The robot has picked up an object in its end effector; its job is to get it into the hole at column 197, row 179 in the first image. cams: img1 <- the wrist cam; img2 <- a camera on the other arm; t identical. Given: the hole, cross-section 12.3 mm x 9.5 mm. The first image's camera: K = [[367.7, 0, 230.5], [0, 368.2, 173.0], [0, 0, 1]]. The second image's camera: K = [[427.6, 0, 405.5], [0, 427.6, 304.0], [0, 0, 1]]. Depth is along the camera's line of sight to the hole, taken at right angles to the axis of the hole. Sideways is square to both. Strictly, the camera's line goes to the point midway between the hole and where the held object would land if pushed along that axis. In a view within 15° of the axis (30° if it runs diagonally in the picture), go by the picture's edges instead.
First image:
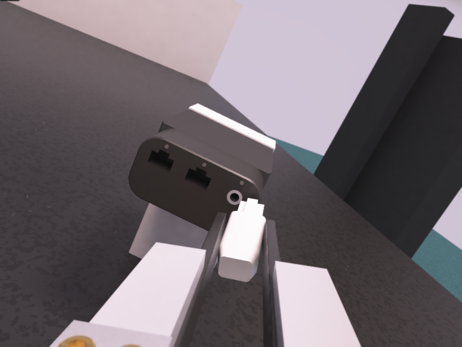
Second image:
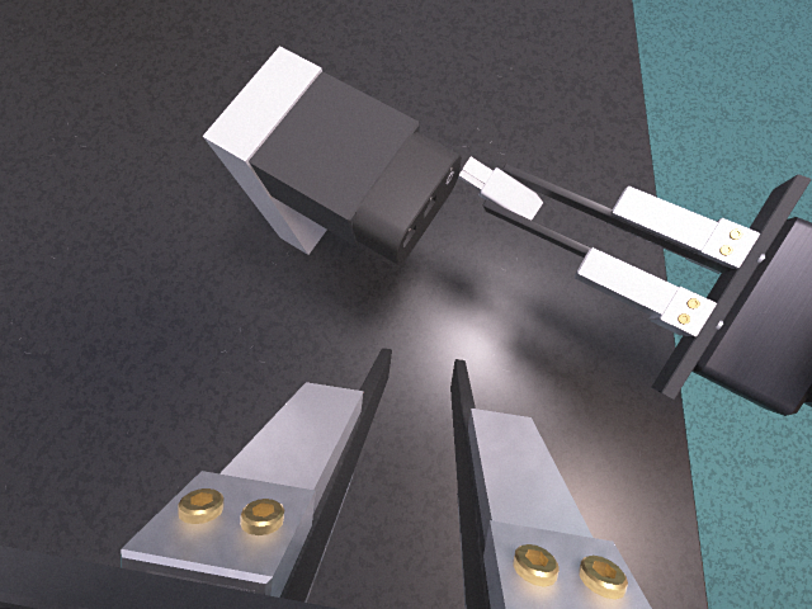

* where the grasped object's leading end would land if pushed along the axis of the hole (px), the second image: [458, 164]
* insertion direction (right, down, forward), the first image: [0.13, -0.27, 0.95]
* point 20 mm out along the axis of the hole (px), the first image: [188, 192]
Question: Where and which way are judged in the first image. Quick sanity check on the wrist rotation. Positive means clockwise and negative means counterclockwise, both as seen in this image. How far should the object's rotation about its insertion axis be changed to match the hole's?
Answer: 18°
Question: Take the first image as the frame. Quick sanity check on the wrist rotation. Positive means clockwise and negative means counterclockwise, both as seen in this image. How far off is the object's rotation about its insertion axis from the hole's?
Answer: -18°
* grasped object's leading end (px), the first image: [251, 208]
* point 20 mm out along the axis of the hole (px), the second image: [461, 224]
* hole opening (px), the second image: [430, 206]
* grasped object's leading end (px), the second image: [464, 167]
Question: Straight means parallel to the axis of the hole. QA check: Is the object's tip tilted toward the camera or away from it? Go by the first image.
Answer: The tip is tilted 10° toward the camera.
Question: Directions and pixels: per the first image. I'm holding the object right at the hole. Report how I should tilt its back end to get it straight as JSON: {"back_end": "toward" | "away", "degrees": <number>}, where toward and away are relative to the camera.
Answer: {"back_end": "toward", "degrees": 10}
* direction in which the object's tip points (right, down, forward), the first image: [0.19, -0.41, 0.89]
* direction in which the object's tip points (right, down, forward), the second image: [-0.84, -0.54, 0.00]
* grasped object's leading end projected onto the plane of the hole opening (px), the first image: [252, 205]
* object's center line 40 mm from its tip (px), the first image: [238, 258]
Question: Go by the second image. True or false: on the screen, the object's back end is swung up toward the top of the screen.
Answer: False
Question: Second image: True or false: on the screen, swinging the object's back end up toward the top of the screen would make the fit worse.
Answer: False
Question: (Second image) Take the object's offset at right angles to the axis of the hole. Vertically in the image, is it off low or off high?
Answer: High
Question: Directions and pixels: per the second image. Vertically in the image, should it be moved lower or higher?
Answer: Lower
